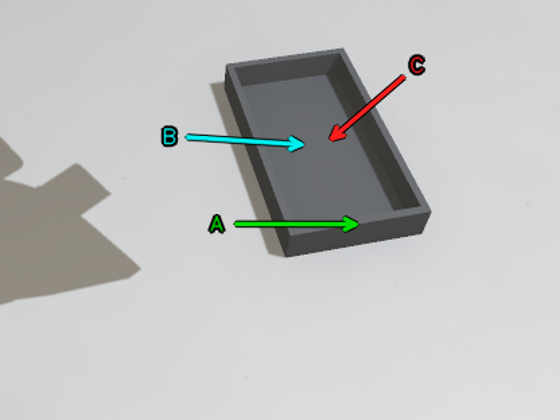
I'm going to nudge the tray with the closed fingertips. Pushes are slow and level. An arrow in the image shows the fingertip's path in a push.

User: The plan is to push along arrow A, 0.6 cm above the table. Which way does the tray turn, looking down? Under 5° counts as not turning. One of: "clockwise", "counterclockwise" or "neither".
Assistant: counterclockwise
